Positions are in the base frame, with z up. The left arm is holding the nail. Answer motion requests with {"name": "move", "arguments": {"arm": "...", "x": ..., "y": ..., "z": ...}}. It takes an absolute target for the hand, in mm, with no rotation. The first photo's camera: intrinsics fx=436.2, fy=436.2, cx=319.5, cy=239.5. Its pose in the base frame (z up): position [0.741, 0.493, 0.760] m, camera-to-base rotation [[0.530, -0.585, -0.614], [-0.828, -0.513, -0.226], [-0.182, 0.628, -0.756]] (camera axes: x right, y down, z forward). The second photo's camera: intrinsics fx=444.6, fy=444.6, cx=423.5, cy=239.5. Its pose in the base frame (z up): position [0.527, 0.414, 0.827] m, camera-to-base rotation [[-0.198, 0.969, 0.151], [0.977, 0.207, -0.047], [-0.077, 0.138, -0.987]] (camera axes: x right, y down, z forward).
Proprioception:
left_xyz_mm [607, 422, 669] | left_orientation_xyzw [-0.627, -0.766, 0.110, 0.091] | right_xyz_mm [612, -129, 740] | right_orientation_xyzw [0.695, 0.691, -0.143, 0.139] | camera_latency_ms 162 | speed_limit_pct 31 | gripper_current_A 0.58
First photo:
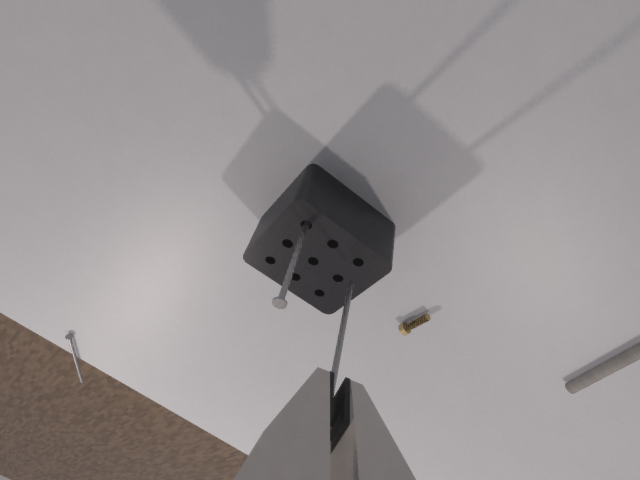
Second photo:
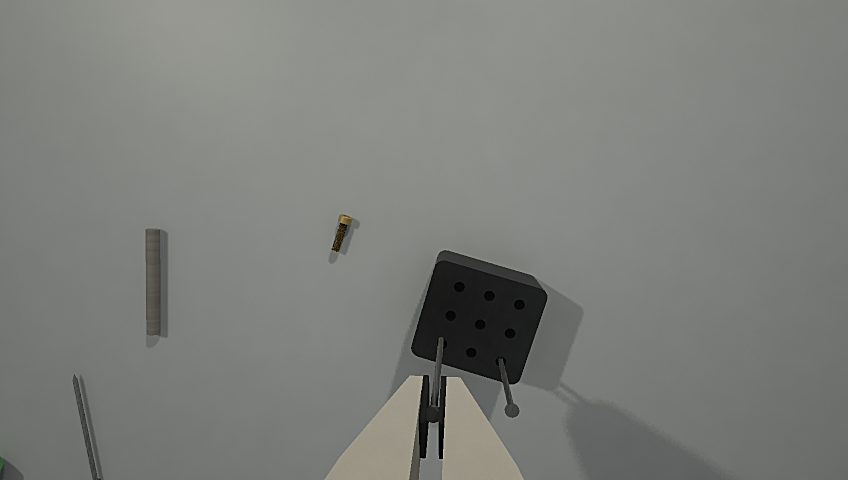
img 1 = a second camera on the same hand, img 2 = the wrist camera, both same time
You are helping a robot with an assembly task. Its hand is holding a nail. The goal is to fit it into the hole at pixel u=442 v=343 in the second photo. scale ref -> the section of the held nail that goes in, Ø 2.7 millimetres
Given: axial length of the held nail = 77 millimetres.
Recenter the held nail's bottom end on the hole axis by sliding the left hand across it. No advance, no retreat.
{"name": "move", "arguments": {"arm": "left", "x": 613, "y": 423, "z": 669}}
